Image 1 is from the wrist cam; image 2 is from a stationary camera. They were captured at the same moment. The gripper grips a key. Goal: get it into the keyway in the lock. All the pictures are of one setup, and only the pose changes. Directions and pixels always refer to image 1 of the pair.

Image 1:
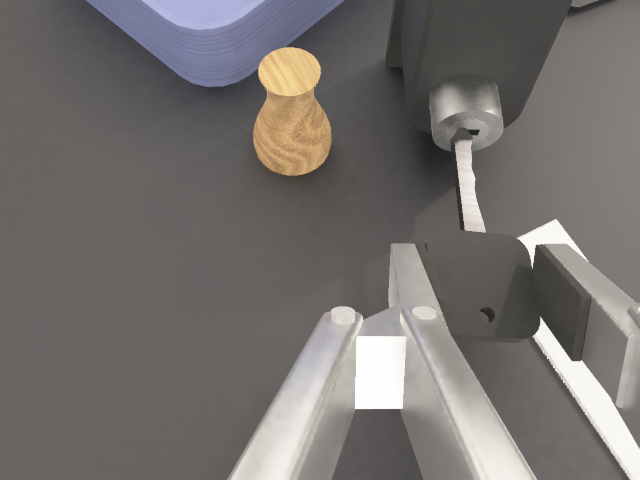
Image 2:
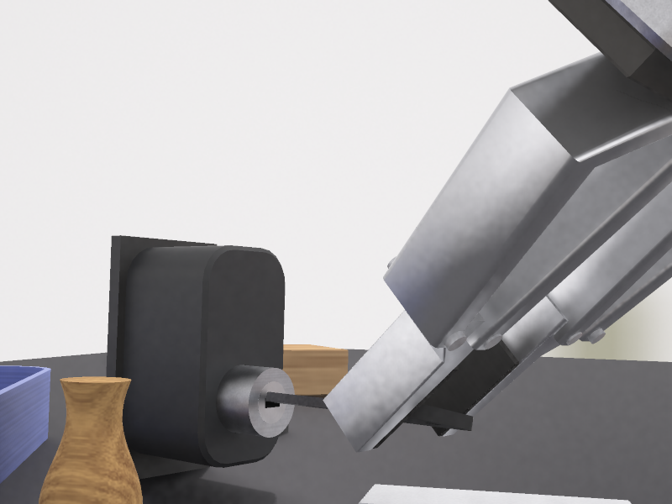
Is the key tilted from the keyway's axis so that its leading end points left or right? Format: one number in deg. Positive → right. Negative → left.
0

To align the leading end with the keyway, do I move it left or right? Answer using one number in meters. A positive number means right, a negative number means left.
+0.002

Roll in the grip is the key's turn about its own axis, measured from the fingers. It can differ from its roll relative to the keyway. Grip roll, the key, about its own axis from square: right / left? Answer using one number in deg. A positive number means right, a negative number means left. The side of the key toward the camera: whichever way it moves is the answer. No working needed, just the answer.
+11

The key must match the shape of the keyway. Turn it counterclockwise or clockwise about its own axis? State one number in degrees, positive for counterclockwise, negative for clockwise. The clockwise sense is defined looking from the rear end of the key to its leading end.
+11

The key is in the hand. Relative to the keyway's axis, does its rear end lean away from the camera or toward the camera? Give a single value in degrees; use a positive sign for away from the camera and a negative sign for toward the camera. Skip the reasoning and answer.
0

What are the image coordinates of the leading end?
(461, 130)

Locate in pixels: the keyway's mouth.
(467, 132)

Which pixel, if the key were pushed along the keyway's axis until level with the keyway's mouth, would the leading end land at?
(460, 128)

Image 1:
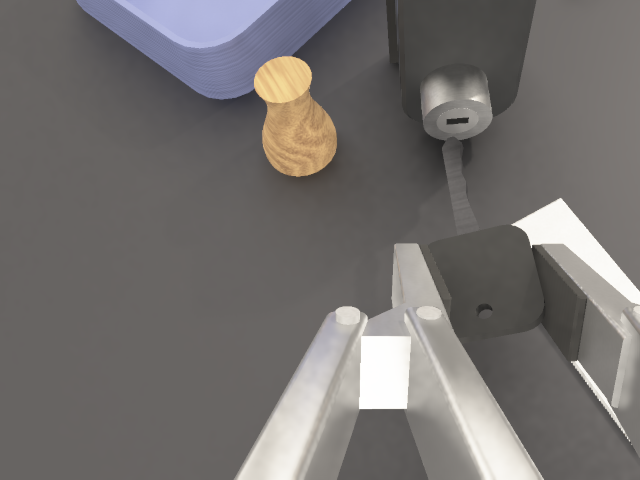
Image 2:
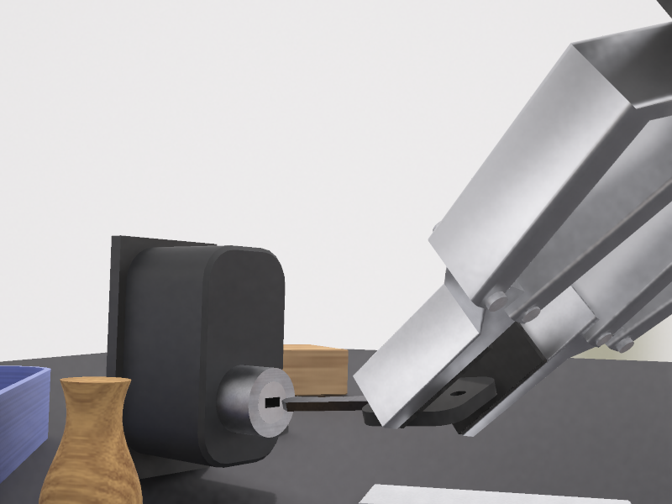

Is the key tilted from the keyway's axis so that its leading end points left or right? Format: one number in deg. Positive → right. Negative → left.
-3

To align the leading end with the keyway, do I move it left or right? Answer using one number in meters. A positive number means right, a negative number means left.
+0.002

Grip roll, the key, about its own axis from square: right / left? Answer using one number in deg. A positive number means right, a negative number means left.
-23

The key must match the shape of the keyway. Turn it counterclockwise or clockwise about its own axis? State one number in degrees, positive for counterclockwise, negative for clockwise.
-14

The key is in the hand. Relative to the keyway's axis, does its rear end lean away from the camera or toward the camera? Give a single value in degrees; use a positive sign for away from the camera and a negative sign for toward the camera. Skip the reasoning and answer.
-5

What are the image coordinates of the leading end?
(451, 139)

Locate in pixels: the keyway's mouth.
(457, 120)

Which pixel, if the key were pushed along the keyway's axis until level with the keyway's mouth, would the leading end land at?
(449, 120)

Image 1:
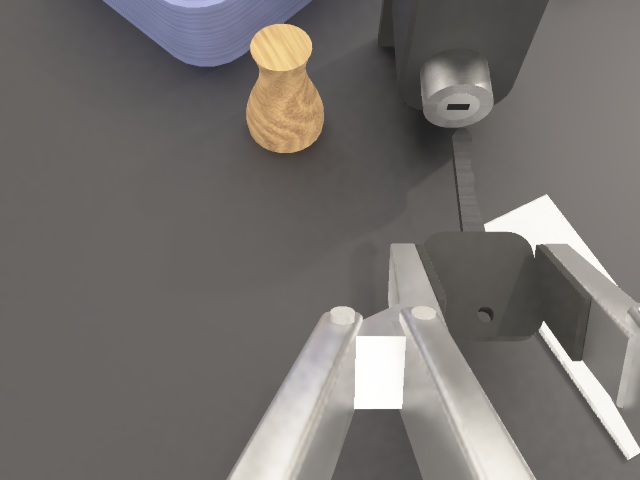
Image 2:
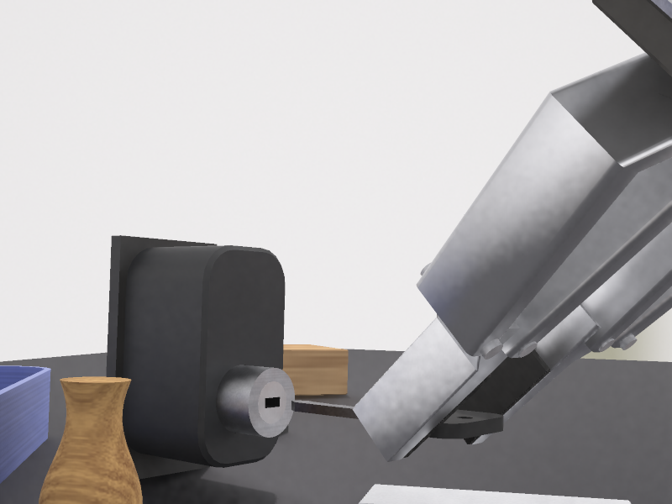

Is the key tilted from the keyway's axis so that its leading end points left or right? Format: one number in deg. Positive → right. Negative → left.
0

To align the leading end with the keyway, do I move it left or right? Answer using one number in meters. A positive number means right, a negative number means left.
0.000

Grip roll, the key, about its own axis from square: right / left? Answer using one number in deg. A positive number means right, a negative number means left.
0

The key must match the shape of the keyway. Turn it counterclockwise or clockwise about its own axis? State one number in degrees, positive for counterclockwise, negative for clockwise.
0

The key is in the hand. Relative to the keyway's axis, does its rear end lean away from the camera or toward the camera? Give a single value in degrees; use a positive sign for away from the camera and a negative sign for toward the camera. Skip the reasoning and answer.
0

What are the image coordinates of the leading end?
(461, 130)

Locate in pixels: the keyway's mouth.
(458, 107)

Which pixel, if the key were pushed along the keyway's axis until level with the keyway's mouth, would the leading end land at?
(458, 107)
